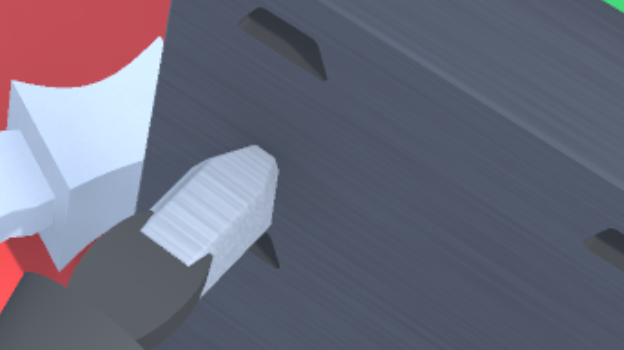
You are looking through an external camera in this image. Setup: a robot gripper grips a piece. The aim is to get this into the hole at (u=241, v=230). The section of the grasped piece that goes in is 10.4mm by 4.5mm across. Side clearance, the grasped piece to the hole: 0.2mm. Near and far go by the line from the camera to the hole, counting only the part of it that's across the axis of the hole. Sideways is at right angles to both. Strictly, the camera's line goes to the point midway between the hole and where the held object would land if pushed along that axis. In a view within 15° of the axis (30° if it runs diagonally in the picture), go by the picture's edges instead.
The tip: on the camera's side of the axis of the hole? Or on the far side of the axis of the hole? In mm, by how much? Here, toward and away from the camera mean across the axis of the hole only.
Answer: camera's side, 13.9 mm
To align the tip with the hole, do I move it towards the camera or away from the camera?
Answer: away
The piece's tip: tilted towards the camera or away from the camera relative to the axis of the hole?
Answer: towards
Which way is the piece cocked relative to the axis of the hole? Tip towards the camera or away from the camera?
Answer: towards
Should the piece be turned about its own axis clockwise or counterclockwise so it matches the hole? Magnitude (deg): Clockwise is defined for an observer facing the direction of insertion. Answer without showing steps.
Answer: counterclockwise, 2°
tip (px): (263, 156)
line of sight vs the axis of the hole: 58°
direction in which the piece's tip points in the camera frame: [0.65, -0.62, 0.44]
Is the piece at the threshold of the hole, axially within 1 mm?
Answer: yes
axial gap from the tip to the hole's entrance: 0.2 mm
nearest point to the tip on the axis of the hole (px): (240, 231)
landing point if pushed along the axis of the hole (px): (264, 154)
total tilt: 2°
